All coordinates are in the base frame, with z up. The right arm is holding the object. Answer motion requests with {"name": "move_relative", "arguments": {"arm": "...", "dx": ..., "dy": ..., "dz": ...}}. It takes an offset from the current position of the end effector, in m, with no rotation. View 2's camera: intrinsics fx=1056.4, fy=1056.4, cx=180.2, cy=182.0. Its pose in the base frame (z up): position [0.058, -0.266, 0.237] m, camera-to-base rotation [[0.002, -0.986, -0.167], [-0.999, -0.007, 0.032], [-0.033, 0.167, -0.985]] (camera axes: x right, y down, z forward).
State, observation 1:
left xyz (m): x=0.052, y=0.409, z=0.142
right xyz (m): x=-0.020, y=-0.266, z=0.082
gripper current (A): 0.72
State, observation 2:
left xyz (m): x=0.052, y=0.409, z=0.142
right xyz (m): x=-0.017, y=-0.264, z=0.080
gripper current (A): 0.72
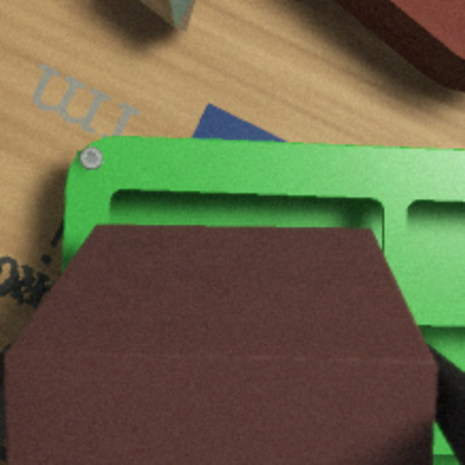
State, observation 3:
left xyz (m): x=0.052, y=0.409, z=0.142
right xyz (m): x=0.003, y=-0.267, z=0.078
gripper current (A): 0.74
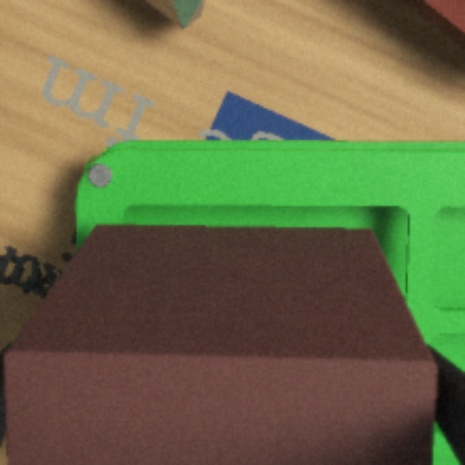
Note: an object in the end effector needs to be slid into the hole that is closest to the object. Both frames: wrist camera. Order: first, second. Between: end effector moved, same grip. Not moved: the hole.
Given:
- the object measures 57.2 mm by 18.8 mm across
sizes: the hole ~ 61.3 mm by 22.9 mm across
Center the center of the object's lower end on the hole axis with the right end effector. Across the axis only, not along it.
{"name": "move_relative", "arguments": {"arm": "right", "dx": 0.001, "dy": -0.007, "dz": 0.000}}

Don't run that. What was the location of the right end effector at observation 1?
x=-0.020, y=-0.266, z=0.082

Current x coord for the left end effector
0.052

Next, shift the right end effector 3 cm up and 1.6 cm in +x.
{"name": "move_relative", "arguments": {"arm": "right", "dx": 0.016, "dy": 0.000, "dz": 0.030}}
